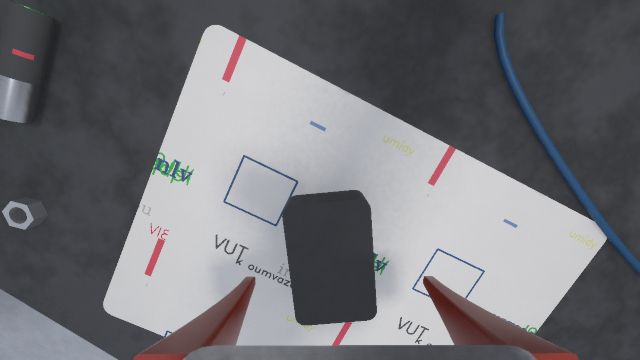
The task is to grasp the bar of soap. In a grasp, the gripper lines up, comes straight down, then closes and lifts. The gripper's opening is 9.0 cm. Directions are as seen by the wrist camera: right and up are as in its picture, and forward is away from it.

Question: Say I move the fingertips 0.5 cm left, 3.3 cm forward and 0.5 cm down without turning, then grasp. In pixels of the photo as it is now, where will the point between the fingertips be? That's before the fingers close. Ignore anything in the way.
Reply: (327, 267)

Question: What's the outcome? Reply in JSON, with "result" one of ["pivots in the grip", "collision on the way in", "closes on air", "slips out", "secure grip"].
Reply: {"result": "closes on air"}

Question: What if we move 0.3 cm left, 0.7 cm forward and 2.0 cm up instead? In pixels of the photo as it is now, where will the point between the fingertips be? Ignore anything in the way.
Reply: (333, 239)

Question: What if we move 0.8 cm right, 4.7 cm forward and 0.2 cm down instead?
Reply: (345, 257)

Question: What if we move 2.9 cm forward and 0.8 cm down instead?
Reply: (335, 274)

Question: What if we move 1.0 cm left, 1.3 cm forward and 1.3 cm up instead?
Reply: (319, 249)

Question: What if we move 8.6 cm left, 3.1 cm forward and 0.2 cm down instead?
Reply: (204, 265)

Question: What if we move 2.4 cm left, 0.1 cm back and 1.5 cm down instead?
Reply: (294, 308)

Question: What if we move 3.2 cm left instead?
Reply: (278, 280)

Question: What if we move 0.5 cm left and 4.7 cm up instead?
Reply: (329, 193)
